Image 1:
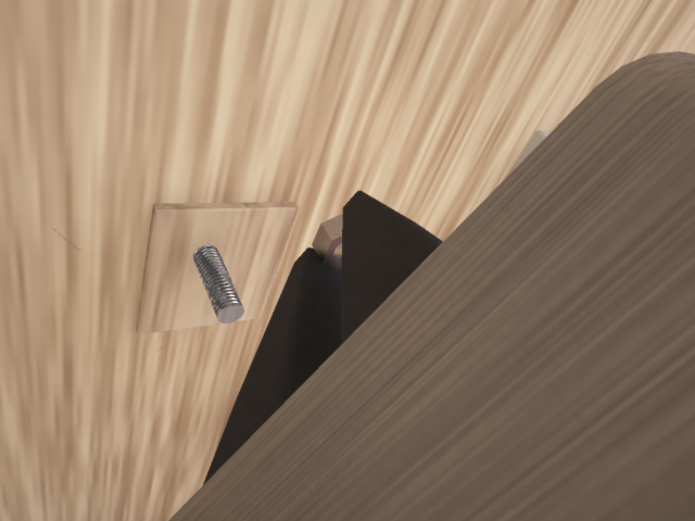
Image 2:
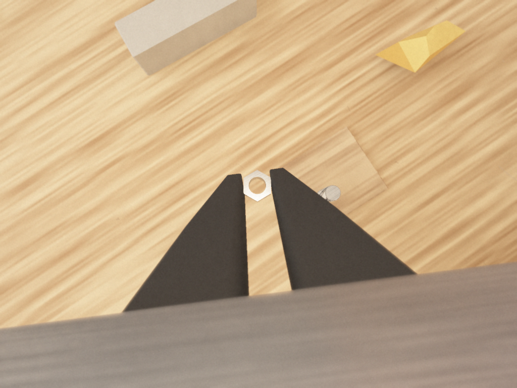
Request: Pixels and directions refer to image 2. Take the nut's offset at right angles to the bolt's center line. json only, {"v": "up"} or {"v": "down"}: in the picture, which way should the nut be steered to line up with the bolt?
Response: {"v": "down"}
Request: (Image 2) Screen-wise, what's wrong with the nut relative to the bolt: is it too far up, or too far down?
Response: It's too far up on the screen.
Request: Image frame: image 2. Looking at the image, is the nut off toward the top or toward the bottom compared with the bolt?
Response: It's off toward the top of the image.
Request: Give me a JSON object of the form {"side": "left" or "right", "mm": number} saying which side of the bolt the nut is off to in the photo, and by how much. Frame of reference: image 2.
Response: {"side": "left", "mm": 37}
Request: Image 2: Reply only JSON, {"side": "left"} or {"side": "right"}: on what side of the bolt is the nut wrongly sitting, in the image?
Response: {"side": "left"}
